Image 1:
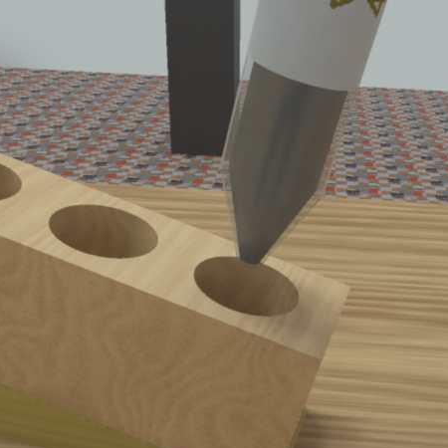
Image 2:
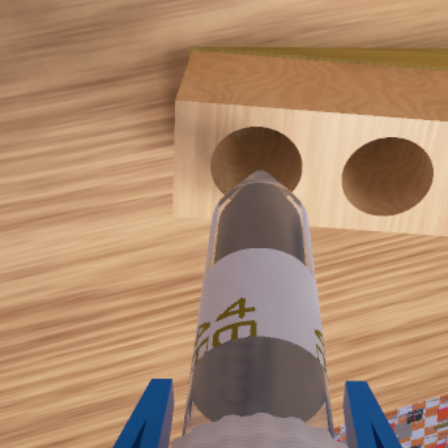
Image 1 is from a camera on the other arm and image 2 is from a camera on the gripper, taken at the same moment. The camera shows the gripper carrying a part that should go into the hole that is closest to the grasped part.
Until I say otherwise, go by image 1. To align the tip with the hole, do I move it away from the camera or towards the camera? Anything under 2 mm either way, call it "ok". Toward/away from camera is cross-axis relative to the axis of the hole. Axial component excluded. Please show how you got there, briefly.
Image 1: tip at (248, 261), hole at (247, 284)
Image 2: tip at (260, 179), hole at (256, 168)
Let g be the gap along the axis, d the offset away from image 1's camera, and s the offset to the right in image 1
s ≈ -1.1 mm
In image 1 it looks 5.5 mm out along the axis: 0.87 g + 0.49 d = 5.5
In image 2 it looks 3.2 mm out along the axis: 0.5 g + 0.86 d + 0.09 s = 3.2
Solving: g = 6.2 mm, d = 0.2 mm
So: ok

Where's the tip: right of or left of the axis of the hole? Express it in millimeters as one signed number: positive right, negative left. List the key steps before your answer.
Tip at (248, 261), hole at (247, 284)
Gap along the axis ≈ 6.2 mm
Pushed straight in, it lands at (242, 283)
Its miss has a component of 4.6 px left
Scale that way ≈ 4.05 px/mm
Offset = 4.6 / 4.05 = 1.1 mm
So: -1.1
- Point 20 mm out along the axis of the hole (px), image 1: (267, 212)
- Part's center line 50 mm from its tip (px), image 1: (308, 50)
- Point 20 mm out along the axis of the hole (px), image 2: (255, 206)
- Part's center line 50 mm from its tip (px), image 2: (259, 305)
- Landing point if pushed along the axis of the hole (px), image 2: (260, 168)
